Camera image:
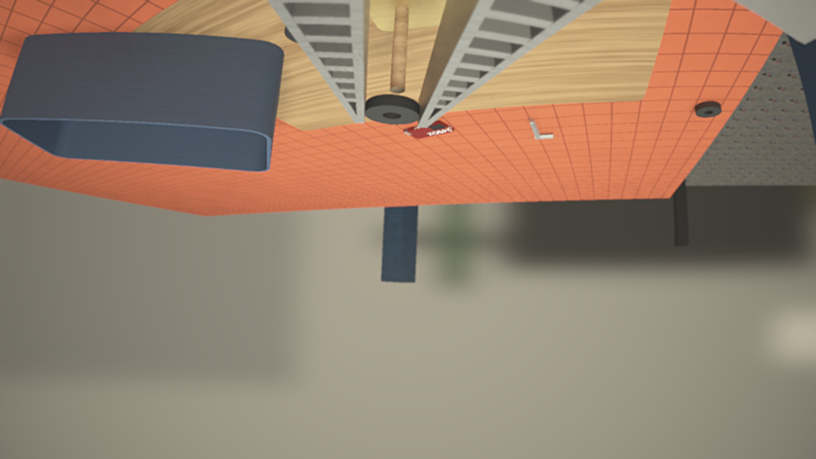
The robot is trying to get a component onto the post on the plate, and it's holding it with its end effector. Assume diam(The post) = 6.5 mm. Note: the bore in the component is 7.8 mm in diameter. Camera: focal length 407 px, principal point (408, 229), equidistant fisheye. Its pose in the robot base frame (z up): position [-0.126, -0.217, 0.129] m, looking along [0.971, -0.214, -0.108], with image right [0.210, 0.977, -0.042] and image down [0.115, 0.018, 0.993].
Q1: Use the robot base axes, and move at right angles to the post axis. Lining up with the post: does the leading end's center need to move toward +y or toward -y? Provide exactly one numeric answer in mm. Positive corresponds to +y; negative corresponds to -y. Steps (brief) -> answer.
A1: Move to the right ≈ 1.5 mm, along [0.26, 0.96, 0.00]
Move further from the camera ≈ 2.6 mm, along [0.96, -0.26, 0.00]
y: 1.5 × 0.96 + 2.6 × -0.26 = 0.8 mm
Answer: 0.8

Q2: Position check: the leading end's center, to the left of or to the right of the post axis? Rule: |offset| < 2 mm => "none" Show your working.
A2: Leading end at (392, 104), post at (397, 90)
Gap along the axis ≈ 7.9 mm
Pushed straight on, it lands at (393, 87)
Its miss has a component of 3.6 px to the left
Scale that way ≈ 2.38 px/mm
Offset = 3.6 / 2.38 = 1.5 mm
Answer: none

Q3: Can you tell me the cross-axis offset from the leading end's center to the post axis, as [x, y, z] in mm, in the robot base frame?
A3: [2.9, 0.8, 0.0]

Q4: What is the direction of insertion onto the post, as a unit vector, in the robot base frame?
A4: [0.00, 0.00, -1.00]

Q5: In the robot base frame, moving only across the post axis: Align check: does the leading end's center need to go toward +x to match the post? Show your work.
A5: Move to the right ≈ 1.5 mm, along [0.26, 0.96, 0.00]
Move further from the camera ≈ 2.6 mm, along [0.96, -0.26, 0.00]
x: 1.5 × 0.26 + 2.6 × 0.96 = 2.9 mm
Answer: Yes
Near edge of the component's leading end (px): (393, 93)
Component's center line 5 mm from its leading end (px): (391, 115)
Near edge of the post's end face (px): (397, 87)
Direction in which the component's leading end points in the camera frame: [0.07, -0.99, 0.08]
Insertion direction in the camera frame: [0.04, -0.99, 0.11]
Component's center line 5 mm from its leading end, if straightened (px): (392, 115)
